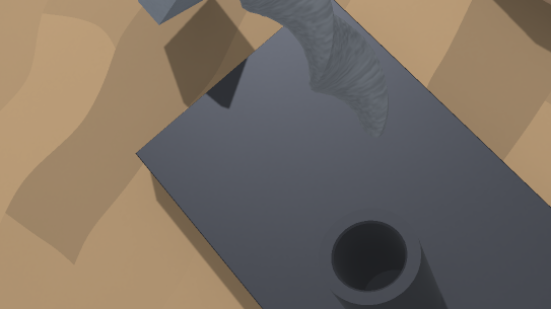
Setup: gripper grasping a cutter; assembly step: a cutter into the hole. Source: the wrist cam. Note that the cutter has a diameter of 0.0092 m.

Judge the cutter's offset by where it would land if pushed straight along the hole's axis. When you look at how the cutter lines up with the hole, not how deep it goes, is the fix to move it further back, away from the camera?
No
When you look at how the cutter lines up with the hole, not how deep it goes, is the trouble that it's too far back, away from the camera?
Yes
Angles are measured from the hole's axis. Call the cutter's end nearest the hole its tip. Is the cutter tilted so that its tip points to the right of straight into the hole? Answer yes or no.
yes
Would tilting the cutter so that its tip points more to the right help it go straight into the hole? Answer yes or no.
no
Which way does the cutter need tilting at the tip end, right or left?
Left
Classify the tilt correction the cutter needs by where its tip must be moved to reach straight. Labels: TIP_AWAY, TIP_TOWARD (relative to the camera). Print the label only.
TIP_AWAY
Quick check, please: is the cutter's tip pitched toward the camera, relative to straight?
Yes
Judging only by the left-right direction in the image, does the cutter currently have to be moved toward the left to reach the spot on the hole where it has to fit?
Yes
